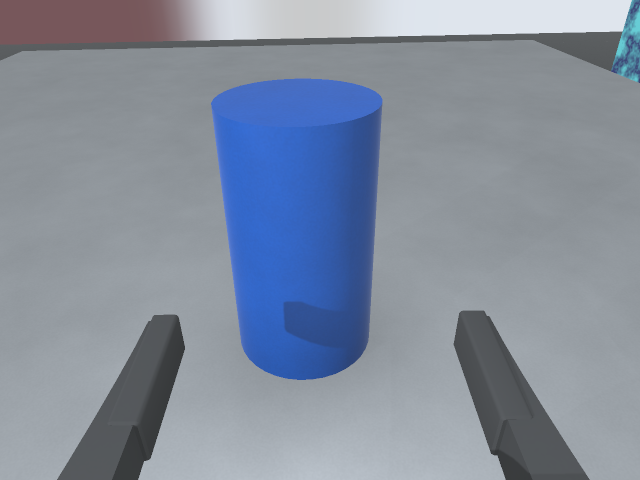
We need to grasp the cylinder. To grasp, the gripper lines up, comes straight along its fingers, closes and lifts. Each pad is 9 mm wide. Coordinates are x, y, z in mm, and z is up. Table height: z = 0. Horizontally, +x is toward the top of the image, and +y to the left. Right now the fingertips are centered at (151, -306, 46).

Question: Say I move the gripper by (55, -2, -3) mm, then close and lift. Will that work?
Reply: Yes.

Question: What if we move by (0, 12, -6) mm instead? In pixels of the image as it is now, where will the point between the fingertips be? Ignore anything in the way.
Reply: (275, 347)

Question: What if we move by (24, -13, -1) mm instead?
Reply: (363, 277)

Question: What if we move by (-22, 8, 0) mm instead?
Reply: (284, 396)
